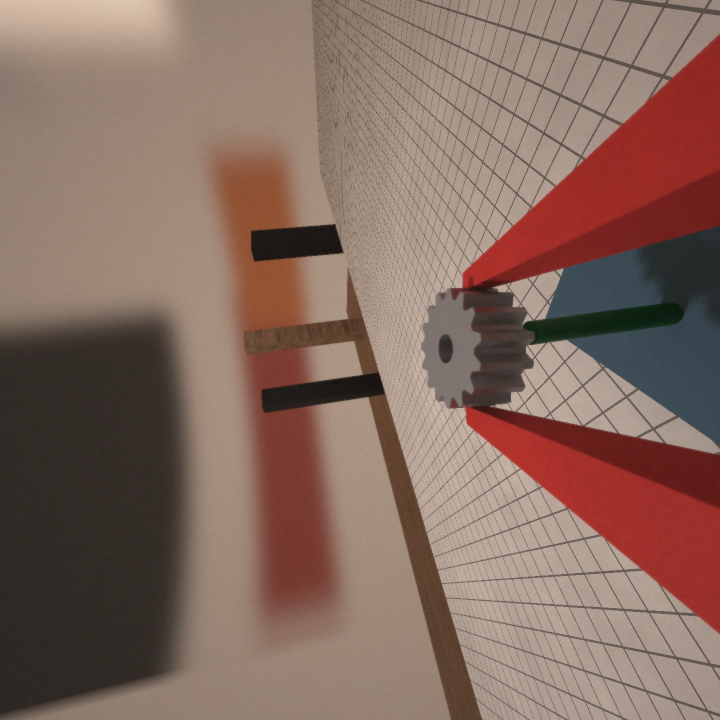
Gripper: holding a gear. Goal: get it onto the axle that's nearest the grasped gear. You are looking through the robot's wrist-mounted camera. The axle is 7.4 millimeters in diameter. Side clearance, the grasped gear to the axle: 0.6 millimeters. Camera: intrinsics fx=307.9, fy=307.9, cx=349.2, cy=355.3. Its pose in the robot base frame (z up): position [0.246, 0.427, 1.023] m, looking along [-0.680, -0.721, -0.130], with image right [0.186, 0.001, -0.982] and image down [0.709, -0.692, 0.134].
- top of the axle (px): x=529, y=333
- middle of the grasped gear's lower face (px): x=490, y=347
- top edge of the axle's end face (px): x=528, y=321
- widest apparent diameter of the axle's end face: 24 px
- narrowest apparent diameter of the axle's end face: 17 px
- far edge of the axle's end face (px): x=521, y=334
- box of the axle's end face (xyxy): [521, 321, 538, 345]
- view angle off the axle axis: 52°
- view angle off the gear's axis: 55°
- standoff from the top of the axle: 13.8 mm
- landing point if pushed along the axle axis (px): x=532, y=341
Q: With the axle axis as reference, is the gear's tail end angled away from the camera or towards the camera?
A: towards
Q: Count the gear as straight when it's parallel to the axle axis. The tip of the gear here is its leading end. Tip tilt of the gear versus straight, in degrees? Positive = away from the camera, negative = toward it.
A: +3°
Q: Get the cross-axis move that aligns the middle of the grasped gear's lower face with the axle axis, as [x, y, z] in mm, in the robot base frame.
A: [-2.3, 1.3, 0.0]
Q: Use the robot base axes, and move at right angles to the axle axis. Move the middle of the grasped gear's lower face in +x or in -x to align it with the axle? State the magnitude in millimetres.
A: 2.3 mm -x
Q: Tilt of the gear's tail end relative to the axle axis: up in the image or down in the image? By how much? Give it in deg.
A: 6° up
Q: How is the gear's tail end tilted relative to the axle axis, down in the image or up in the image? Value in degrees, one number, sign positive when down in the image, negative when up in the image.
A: -6
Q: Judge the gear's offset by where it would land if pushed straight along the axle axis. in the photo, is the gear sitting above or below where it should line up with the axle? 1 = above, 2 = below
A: 2
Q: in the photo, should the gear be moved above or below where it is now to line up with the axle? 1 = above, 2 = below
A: 1
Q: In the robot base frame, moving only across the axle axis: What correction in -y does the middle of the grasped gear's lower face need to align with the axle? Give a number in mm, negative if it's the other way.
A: -1.3
